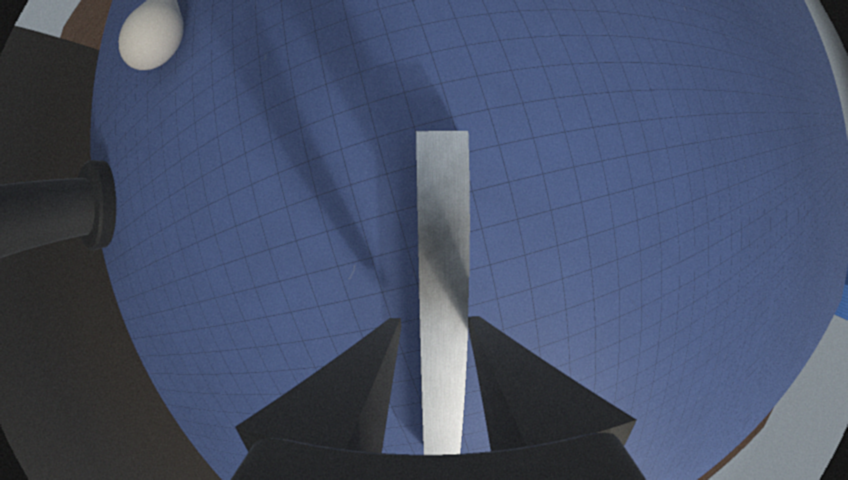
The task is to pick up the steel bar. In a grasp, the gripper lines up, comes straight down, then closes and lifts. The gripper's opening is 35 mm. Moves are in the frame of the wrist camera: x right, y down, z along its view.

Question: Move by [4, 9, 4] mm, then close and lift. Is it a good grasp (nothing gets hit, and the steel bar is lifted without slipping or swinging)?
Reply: Yes.
